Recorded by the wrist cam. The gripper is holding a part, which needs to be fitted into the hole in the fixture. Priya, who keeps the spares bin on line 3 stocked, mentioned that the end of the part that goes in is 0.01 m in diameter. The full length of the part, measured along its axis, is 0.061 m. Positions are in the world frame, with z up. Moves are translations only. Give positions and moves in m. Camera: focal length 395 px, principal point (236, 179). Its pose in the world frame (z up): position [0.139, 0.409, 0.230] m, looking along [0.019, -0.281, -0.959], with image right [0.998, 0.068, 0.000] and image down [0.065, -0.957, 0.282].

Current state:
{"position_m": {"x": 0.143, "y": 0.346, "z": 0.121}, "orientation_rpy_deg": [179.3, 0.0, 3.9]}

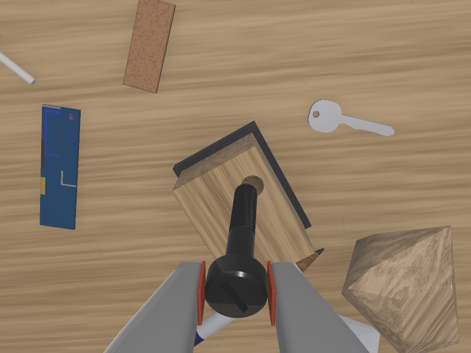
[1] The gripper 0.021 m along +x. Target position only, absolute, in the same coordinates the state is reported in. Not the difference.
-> {"x": 0.164, "y": 0.346, "z": 0.121}
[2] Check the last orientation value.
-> [179.3, 0.0, 3.9]
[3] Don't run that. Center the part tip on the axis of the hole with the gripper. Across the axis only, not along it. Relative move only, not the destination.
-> {"x": 0.004, "y": -0.003, "z": 0.000}
